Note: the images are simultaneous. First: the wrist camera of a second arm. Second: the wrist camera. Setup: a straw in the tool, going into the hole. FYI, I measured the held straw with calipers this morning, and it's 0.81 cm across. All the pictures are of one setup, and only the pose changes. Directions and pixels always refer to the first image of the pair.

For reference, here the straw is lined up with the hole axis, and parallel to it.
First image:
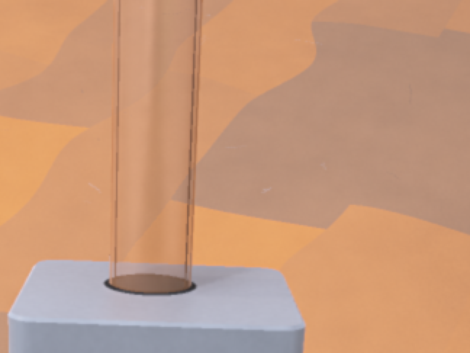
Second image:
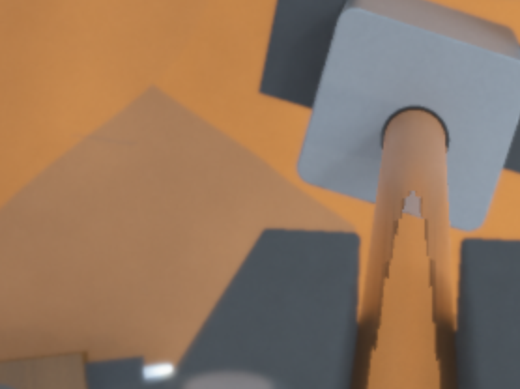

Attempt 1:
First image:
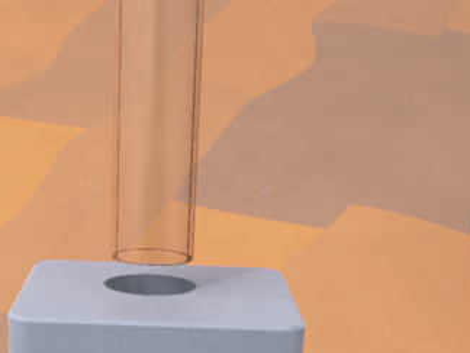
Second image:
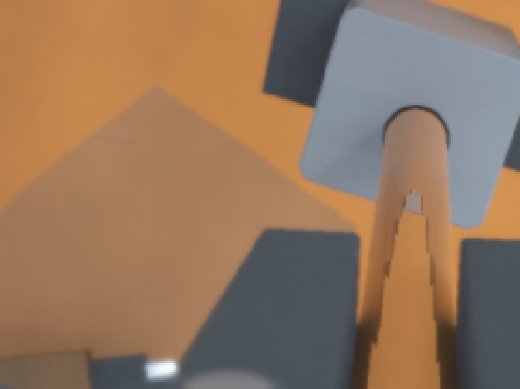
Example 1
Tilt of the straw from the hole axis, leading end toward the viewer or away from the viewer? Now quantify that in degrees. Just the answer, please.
0.1 deg toward
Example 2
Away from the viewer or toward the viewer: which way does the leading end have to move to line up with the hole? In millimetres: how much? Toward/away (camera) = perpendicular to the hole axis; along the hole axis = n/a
0.5 mm away
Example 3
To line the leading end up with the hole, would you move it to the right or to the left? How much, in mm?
0.1 mm left
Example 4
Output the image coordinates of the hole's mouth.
[150, 284]

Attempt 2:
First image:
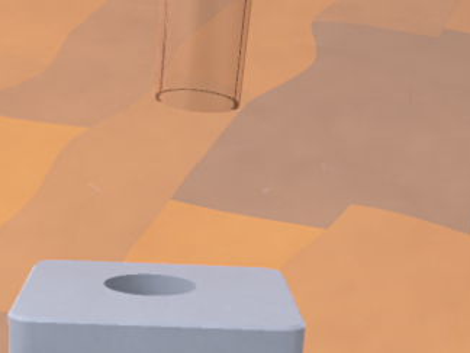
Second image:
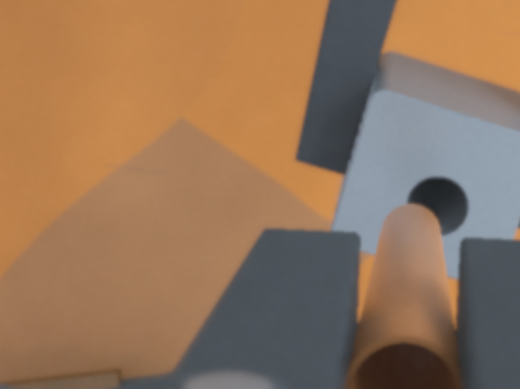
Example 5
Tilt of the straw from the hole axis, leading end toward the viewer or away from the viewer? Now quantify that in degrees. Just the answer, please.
10.5 deg away
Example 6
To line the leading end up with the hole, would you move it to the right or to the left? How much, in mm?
3.9 mm left
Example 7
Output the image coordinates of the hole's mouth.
[150, 284]

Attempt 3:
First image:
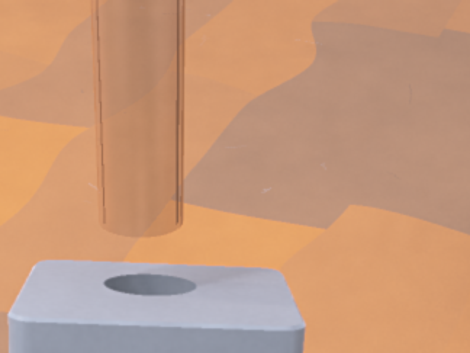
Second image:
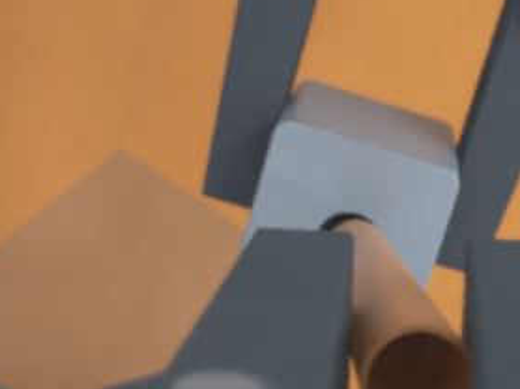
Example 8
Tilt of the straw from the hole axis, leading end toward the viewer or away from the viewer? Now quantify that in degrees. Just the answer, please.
12.6 deg away
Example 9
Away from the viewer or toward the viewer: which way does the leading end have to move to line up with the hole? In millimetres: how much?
1.5 mm away
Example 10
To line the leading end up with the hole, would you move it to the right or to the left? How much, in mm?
1.1 mm right
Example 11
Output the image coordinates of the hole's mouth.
[150, 284]

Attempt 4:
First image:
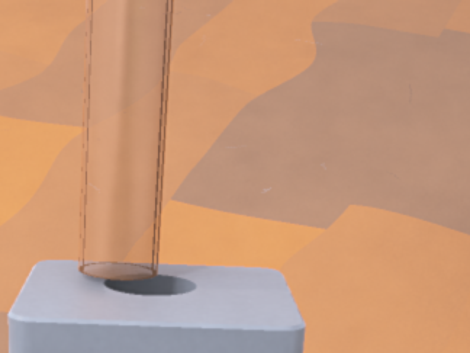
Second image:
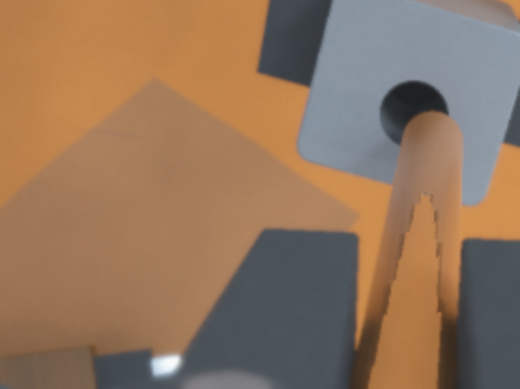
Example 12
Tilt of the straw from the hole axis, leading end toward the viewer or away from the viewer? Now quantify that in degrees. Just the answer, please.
0.3 deg toward
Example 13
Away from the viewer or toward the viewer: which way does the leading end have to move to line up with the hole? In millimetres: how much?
2.7 mm toward
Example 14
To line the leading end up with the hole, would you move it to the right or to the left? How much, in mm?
3.3 mm right
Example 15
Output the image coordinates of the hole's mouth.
[150, 284]

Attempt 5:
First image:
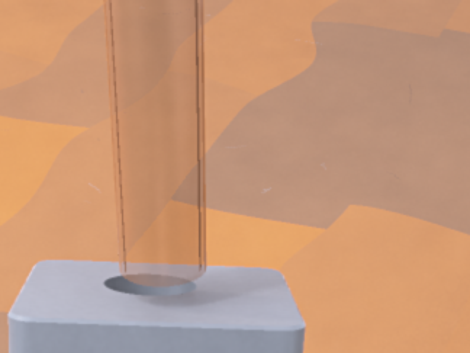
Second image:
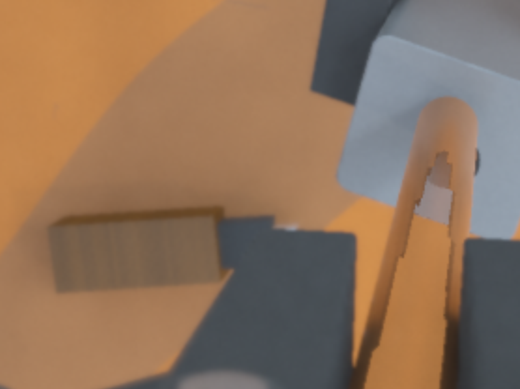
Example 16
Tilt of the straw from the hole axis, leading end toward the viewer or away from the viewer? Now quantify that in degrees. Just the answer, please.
12.9 deg away
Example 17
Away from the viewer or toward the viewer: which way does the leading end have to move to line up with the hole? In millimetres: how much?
6.2 mm away
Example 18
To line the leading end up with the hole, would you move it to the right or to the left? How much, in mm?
1.2 mm left
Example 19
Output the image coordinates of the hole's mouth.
[150, 284]
